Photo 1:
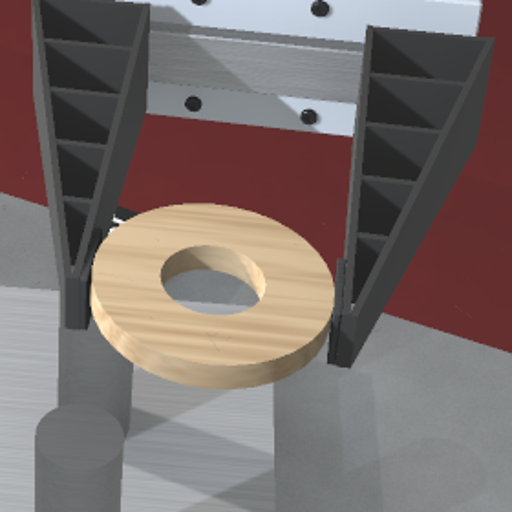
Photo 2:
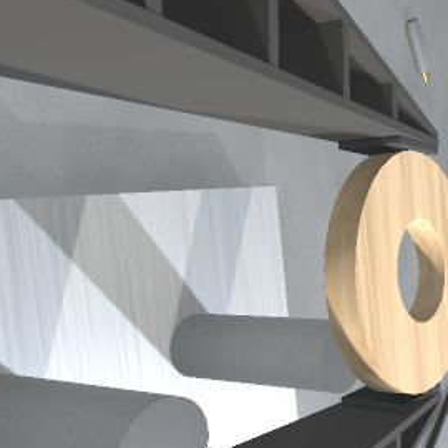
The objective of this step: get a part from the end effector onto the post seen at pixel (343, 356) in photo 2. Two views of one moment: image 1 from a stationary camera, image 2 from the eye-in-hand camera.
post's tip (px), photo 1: (79, 436)
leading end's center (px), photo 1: (209, 303)
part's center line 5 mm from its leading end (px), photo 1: (211, 287)
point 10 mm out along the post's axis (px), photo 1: (80, 406)
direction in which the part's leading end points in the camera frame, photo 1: [-0.03, 0.83, 0.56]
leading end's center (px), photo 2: (395, 271)
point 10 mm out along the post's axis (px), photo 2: (372, 358)
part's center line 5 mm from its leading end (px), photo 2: (413, 270)
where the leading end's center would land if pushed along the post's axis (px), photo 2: (296, 270)
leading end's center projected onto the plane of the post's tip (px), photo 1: (201, 393)
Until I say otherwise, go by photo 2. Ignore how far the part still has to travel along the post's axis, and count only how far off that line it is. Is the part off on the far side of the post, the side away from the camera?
No
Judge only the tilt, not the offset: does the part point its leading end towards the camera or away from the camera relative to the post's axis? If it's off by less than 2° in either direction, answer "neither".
neither
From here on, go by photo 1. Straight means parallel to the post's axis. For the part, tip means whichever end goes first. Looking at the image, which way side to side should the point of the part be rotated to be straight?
Right
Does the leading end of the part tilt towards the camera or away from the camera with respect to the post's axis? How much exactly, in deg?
0°
